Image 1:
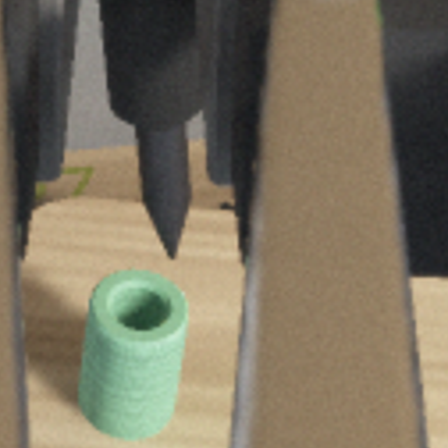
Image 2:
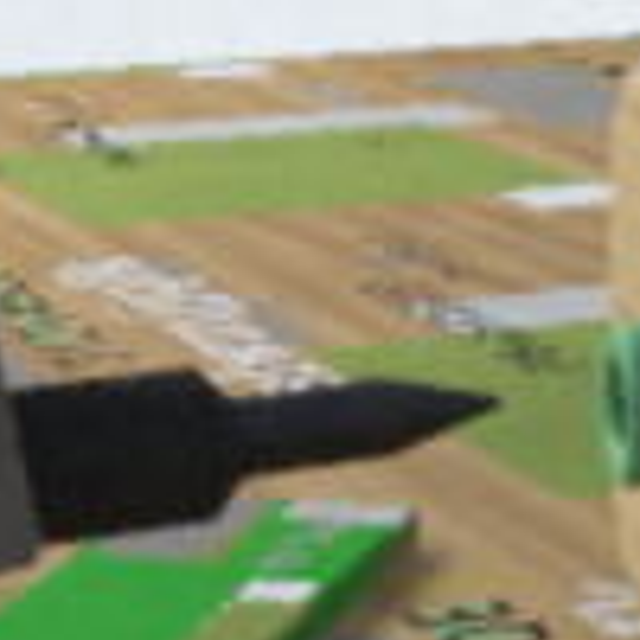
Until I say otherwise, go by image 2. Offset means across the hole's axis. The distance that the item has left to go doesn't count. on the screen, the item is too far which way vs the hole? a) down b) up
b
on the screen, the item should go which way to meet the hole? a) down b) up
a
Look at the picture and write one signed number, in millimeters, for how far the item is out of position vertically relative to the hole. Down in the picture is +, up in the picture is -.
-0.8 mm
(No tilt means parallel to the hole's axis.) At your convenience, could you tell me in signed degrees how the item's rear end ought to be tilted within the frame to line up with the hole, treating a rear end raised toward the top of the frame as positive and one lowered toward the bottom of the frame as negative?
+4°
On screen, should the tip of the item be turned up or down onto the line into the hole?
down
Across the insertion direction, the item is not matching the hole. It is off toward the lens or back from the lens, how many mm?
Back from the lens, 2.6 mm.
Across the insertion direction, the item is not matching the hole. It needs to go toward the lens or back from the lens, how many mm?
Toward the lens, 2.6 mm.
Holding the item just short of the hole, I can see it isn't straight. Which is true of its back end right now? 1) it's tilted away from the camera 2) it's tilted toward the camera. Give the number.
2
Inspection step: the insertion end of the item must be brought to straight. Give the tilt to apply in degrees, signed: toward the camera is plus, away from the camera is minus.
10°
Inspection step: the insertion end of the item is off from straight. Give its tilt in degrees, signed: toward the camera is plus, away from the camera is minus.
-10°
